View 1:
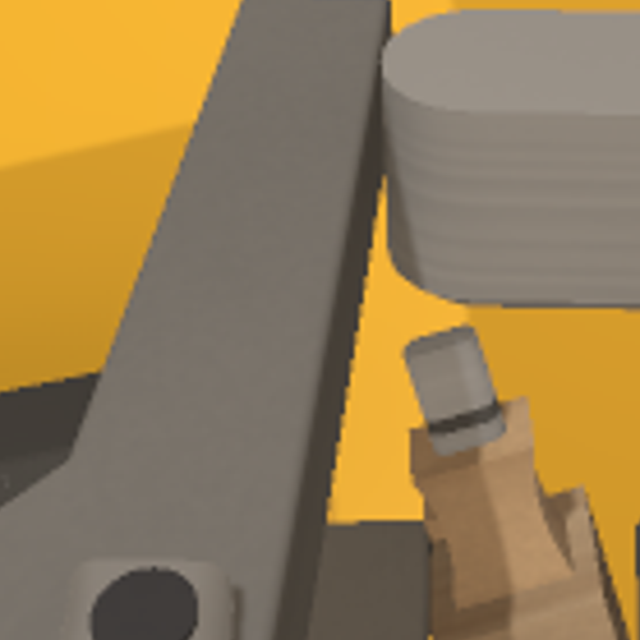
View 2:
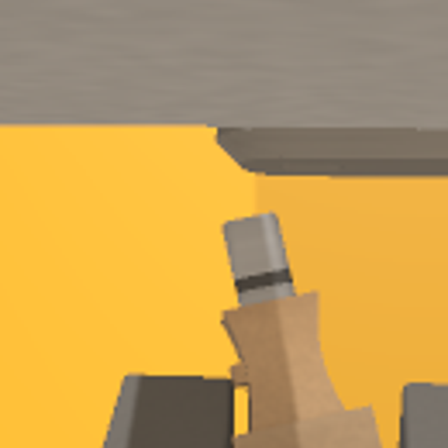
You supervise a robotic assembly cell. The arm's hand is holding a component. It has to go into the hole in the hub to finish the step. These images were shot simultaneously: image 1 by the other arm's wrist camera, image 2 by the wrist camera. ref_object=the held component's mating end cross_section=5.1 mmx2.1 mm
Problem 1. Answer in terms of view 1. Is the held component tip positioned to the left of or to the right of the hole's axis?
Left
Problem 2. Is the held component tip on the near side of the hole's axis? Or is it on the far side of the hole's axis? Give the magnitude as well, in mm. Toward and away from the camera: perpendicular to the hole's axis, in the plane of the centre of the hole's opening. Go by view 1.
1 mm to the near side
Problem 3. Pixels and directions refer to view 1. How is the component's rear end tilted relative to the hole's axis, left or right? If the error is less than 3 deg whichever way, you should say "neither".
Right
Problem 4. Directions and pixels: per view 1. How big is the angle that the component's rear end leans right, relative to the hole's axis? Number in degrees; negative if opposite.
+14.2
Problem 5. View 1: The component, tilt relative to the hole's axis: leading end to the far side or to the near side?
Far side
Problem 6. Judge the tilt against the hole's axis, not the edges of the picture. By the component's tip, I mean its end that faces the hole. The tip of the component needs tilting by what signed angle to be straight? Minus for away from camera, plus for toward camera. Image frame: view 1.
+3.9°
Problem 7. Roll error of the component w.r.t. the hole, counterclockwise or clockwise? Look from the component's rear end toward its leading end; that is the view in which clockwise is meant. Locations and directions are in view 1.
Clockwise
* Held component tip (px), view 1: (438, 340)
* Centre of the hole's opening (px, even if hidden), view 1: (519, 269)
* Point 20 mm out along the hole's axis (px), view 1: (520, 505)
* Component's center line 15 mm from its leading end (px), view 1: (496, 518)
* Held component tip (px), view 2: (249, 219)
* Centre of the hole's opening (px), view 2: (310, 167)
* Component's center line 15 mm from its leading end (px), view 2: (286, 383)
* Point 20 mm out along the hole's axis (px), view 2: (305, 390)
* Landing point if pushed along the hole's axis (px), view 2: (250, 164)
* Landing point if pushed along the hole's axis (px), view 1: (437, 278)
